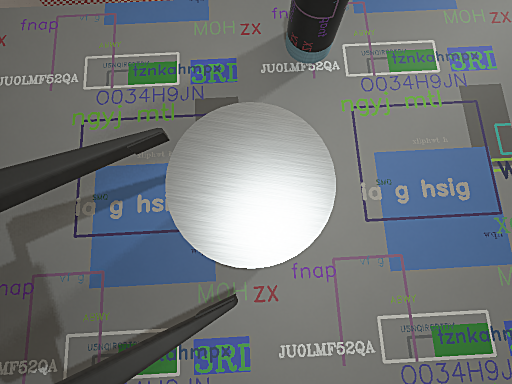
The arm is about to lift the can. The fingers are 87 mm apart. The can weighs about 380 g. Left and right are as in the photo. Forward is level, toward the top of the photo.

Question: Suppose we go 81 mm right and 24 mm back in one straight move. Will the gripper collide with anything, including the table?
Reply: Yes
